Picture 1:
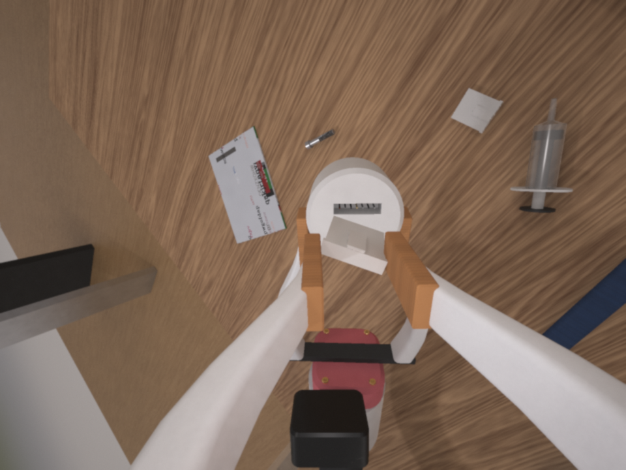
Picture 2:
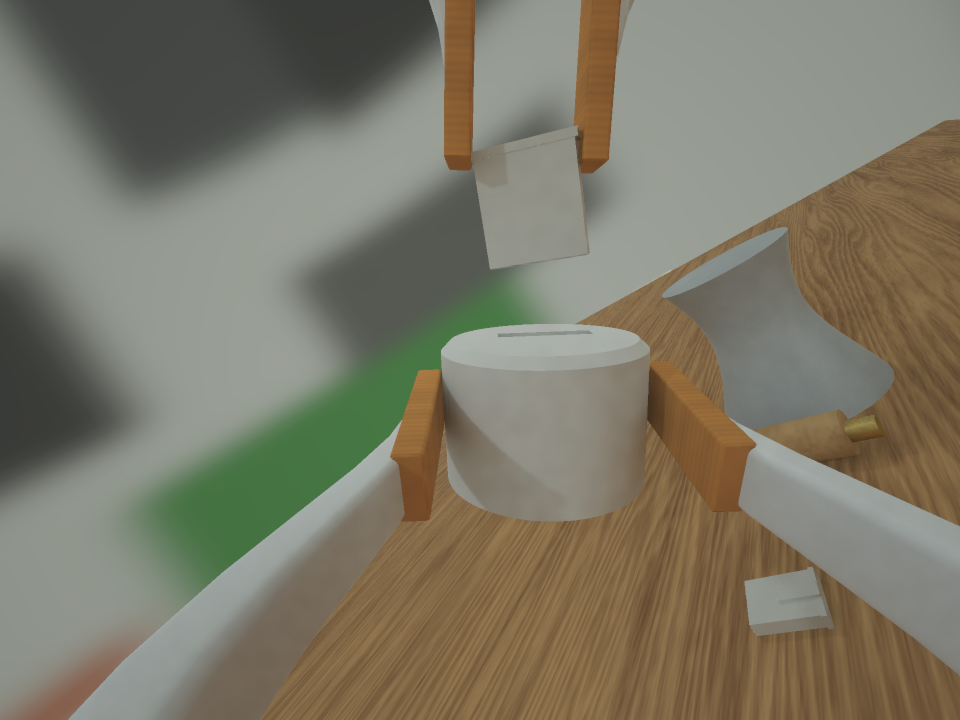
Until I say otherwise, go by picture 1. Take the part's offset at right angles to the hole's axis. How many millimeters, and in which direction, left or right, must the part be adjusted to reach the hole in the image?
2 mm, right

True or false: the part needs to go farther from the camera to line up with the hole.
False

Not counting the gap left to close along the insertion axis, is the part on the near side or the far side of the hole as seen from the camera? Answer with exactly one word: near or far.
far

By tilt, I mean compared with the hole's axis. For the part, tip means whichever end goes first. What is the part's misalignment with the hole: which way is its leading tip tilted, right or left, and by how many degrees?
Right, 7 degrees

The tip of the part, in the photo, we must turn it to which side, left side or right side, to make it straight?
left

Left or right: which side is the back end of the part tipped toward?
Left

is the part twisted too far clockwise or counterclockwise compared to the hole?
clockwise

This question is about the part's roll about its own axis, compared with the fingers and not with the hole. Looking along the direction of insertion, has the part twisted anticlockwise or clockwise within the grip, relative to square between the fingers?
clockwise

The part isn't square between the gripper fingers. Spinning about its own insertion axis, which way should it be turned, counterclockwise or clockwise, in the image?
counterclockwise

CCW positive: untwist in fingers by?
+17°
